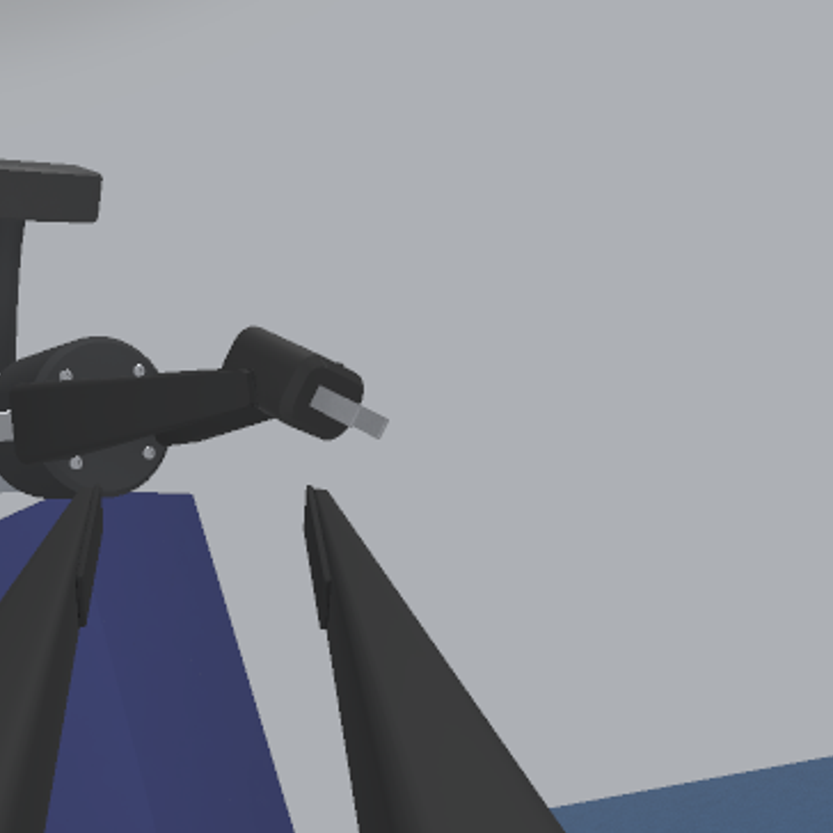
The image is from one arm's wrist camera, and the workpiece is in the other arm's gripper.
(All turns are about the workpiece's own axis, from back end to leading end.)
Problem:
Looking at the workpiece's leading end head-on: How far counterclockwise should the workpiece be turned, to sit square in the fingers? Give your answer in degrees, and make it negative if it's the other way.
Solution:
22
